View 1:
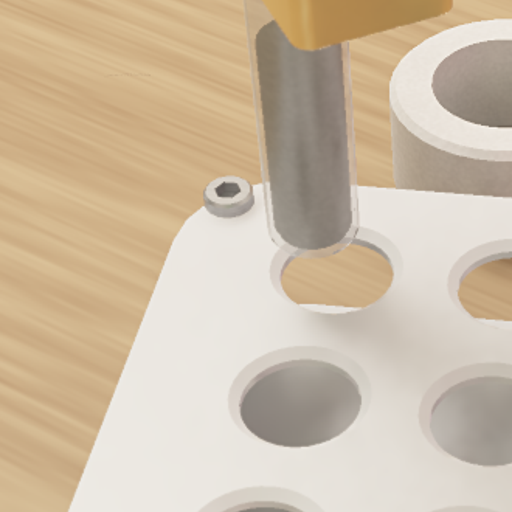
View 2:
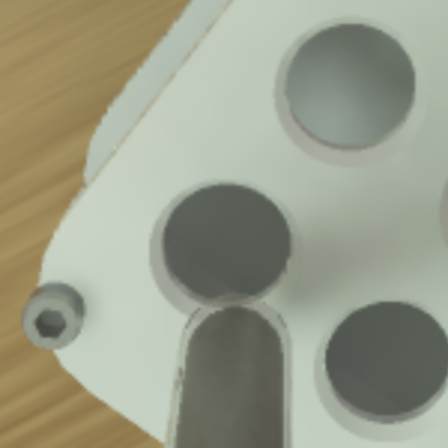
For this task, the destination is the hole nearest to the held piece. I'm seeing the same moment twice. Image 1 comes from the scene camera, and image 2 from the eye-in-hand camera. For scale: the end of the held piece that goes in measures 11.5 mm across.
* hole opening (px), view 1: [336, 267]
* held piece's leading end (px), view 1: [314, 230]
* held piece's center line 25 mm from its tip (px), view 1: [300, 67]
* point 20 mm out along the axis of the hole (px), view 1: [325, 145]
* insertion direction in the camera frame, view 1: [0.01, 0.70, 0.71]
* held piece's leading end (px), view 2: [235, 341]
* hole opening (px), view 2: [225, 252]
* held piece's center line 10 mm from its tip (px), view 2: [230, 423]
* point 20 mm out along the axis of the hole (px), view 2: [209, 398]
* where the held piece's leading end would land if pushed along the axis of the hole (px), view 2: [241, 280]
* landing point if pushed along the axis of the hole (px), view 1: [319, 284]
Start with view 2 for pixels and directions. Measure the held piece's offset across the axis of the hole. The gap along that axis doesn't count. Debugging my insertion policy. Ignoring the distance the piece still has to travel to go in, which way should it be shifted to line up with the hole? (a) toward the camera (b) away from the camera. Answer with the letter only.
a
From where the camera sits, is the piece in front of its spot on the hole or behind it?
behind
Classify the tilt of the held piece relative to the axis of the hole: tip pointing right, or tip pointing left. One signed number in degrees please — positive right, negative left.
-1
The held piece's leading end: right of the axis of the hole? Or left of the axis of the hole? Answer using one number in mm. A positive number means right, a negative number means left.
2.0
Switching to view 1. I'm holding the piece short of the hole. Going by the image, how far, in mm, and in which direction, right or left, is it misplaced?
2.4 mm, left
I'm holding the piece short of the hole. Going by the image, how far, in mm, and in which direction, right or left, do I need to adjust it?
2.4 mm, right
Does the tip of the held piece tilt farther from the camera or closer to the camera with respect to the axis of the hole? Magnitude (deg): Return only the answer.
farther, 1°
